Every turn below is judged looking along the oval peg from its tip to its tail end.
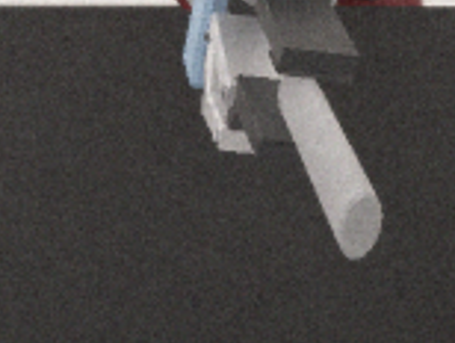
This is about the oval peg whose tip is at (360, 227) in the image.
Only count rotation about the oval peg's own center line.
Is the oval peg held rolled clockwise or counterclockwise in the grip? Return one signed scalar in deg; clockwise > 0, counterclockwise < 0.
-8
